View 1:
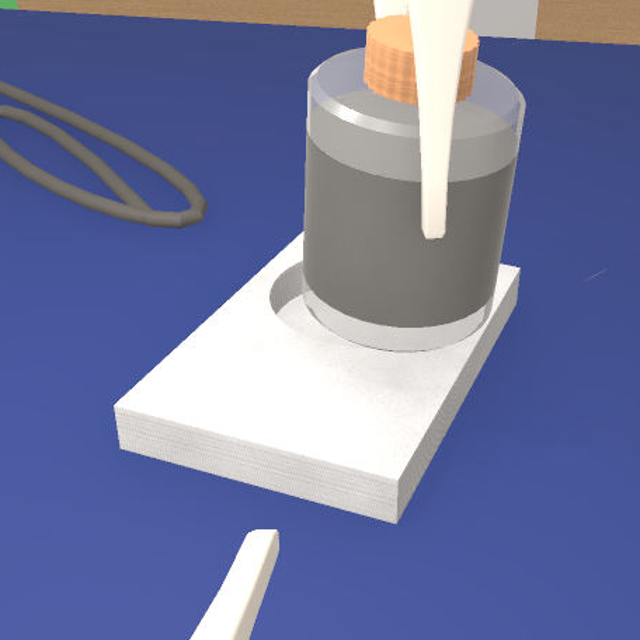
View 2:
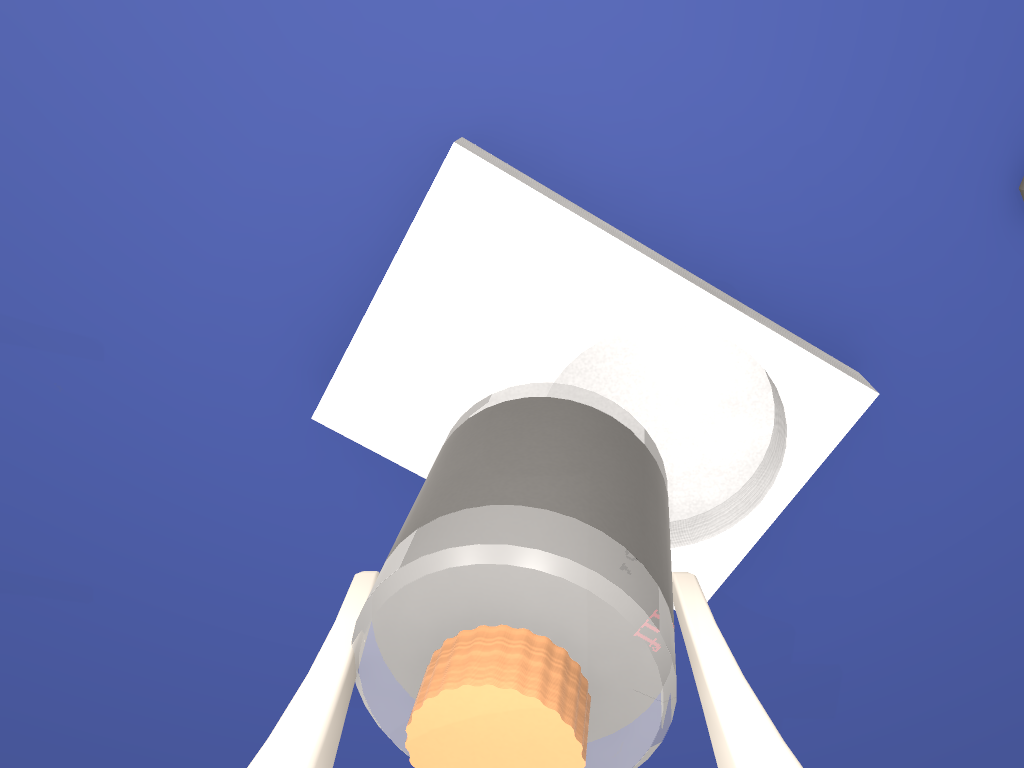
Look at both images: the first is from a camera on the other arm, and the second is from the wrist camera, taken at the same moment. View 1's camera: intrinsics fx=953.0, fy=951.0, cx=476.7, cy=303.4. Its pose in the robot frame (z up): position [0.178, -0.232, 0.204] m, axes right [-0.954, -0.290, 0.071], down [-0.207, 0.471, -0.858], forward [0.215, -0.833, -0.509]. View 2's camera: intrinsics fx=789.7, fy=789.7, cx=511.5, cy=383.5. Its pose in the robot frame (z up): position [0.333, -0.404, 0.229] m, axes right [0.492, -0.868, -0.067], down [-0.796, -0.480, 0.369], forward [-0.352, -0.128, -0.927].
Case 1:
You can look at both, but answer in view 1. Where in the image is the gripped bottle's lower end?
(397, 298)
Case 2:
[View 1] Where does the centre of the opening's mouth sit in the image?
(369, 294)
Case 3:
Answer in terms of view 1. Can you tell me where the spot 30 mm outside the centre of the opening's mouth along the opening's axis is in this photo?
(370, 204)
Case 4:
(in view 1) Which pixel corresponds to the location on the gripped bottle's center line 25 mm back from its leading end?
(405, 220)
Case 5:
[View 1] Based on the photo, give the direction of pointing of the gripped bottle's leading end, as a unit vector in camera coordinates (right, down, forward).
[-0.13, 0.81, 0.57]
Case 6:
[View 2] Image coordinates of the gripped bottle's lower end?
(551, 483)
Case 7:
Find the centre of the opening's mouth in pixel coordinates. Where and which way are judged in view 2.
(659, 443)
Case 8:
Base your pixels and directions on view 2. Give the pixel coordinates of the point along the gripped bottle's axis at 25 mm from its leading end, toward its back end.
(537, 548)
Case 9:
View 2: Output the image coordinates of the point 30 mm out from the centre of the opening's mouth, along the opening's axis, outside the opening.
(675, 507)
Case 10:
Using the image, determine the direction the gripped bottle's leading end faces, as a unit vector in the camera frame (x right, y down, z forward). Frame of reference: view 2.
[0.15, -0.40, 0.90]
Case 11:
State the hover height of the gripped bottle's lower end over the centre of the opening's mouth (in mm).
13.4
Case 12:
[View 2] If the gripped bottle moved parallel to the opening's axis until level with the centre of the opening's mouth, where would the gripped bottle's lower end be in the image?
(552, 456)
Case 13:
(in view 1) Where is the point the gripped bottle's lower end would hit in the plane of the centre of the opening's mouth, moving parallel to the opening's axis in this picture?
(396, 338)
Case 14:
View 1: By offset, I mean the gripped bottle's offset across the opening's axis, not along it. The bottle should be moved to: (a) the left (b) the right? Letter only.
a
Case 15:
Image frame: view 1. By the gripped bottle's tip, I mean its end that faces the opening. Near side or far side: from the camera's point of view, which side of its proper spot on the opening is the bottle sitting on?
Near side
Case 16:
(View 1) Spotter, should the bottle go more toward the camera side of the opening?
No
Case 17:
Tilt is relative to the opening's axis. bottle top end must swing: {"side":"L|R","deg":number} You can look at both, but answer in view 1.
{"side":"L","deg":2.9}
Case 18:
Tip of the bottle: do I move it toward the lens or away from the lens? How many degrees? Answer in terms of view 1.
Toward the lens, 4.6°
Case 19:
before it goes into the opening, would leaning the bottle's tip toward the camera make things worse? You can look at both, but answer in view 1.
no
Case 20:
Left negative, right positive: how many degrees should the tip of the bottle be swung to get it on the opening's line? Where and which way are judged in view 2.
-5.2°
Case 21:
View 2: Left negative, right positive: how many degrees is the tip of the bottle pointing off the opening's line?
5.2°
